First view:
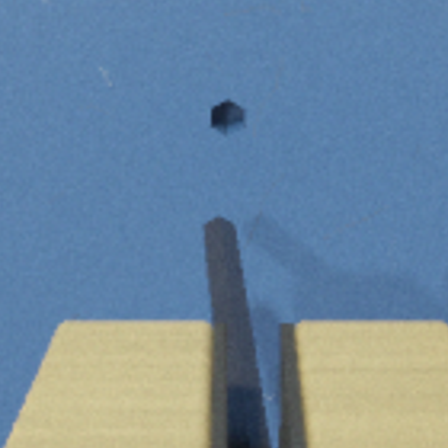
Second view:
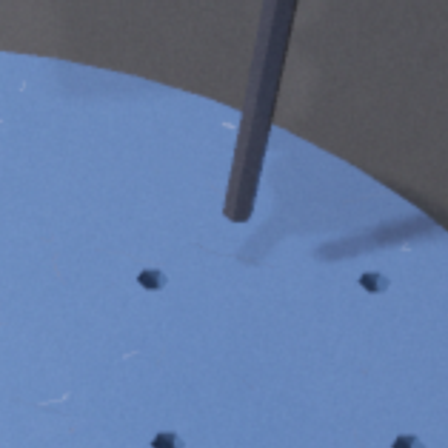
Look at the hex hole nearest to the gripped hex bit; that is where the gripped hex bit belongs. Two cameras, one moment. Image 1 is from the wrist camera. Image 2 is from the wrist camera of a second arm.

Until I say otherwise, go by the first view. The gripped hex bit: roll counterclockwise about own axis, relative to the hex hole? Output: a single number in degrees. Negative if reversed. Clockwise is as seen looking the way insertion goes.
4
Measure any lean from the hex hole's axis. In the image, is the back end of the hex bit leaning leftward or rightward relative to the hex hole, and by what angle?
Rightward, 3°
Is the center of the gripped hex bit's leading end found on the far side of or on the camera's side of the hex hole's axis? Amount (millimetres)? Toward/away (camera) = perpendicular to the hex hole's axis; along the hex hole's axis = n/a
7.5 mm to the far side
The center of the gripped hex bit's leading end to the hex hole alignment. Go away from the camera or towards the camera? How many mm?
7.5 mm towards
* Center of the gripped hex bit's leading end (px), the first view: (219, 231)
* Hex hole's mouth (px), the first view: (227, 118)
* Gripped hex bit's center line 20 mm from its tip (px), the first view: (233, 339)
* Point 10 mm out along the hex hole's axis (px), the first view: (228, 154)
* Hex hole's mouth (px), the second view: (152, 279)
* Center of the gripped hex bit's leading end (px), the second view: (237, 214)
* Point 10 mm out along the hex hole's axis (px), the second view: (165, 204)
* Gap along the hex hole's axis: 9.0 mm
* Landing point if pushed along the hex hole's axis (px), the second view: (222, 281)
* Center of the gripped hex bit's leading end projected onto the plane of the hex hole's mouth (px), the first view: (219, 194)
